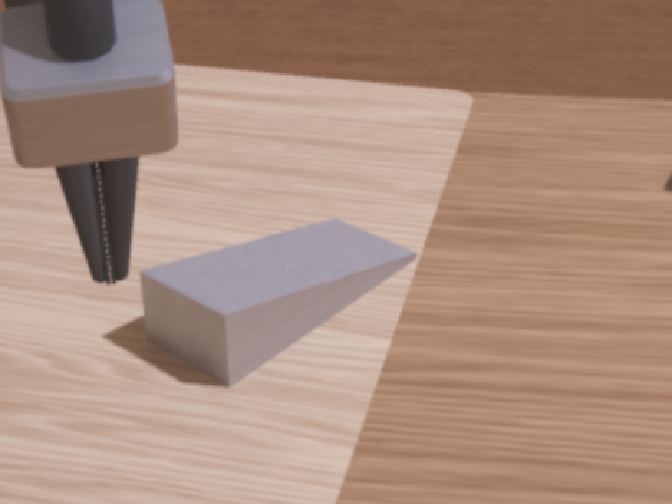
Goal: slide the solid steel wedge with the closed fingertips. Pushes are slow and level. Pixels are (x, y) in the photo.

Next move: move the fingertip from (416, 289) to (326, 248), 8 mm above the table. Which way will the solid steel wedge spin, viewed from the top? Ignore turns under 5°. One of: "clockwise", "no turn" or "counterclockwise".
counterclockwise
